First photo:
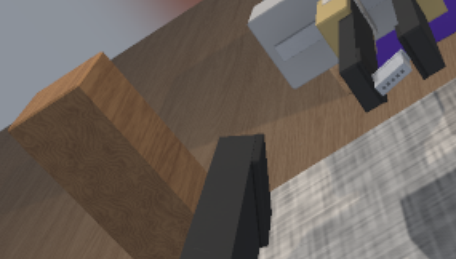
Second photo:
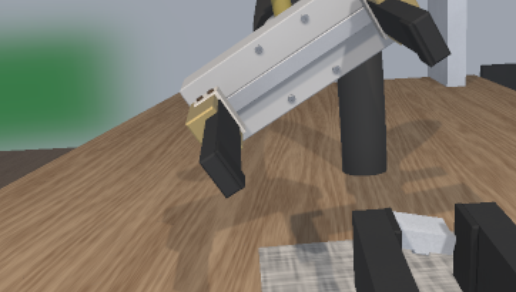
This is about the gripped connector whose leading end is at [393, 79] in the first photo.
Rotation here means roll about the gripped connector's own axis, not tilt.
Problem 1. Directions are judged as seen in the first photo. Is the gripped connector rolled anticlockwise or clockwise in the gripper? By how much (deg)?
12° anticlockwise

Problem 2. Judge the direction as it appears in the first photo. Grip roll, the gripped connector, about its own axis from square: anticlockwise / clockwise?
anticlockwise

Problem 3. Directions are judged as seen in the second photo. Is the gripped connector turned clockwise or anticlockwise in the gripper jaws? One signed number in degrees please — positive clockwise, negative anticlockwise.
12

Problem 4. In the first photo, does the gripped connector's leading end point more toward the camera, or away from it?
toward

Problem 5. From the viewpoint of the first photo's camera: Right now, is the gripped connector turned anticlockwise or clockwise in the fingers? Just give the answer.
anticlockwise
